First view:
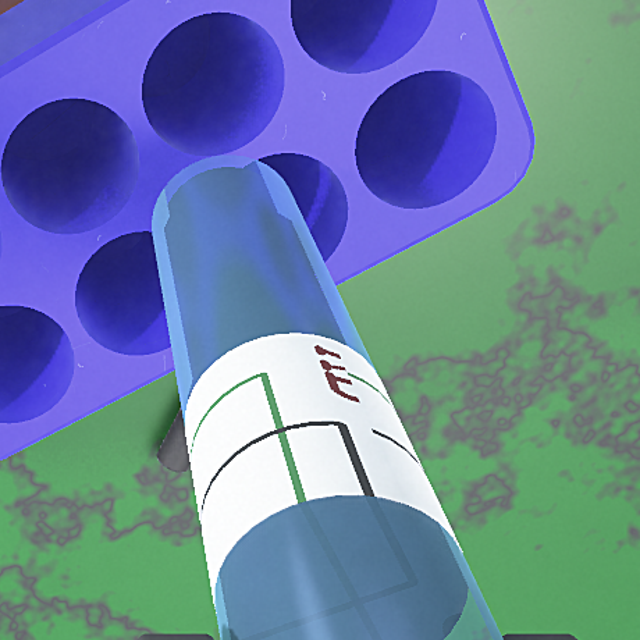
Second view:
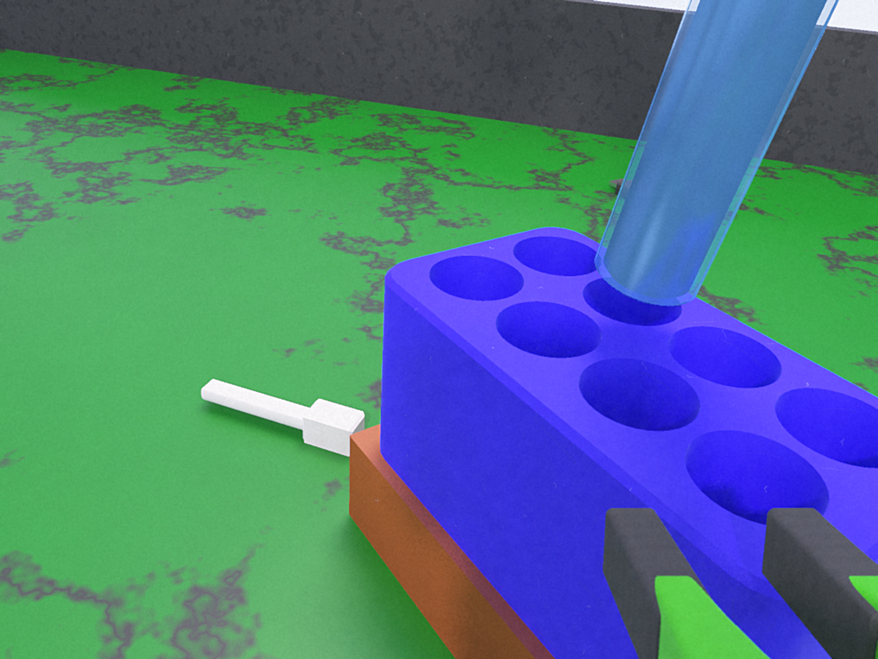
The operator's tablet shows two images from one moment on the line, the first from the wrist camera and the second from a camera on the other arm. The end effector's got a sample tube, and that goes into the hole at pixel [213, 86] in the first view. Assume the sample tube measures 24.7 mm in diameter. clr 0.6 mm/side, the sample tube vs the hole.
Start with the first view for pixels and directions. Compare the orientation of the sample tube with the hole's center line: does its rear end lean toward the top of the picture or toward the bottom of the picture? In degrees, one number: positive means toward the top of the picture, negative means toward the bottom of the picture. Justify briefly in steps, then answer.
Tip at (222, 219)
50 mm back along its center line: (265, 357)
If it were straight, that would be at (309, 323)
The difference has a component of 35.3 px toward the bottom of the picture
At about 6.76 px/mm, that's 35.3 / 6.76 = 5.2 mm
Its rear end leans asin(5.2 / 50) = 6° that way, so its tip points toward the top of the picture
So: -6
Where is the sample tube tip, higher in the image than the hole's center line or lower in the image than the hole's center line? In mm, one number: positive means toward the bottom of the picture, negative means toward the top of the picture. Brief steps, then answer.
Tip at (222, 219), hole at (213, 86)
Gap along the axis ≈ 14.5 mm
Pushed straight in, it lands at (203, 197)
Its miss has a component of 112.4 px toward the bottom of the picture
Scale that way ≈ 5.38 px/mm
Offset = 112.4 / 5.38 = 20.9 mm
So: 20.9
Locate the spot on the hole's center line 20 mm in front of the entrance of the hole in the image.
(240, 107)
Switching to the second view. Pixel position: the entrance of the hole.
(548, 328)
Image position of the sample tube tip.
(644, 277)
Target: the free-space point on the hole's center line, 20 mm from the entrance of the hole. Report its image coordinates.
(561, 254)
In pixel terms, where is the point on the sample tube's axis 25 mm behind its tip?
(684, 182)
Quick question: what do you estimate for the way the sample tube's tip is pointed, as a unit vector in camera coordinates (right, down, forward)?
[-0.18, 0.78, 0.61]
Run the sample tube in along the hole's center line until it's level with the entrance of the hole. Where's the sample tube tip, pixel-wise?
(631, 329)
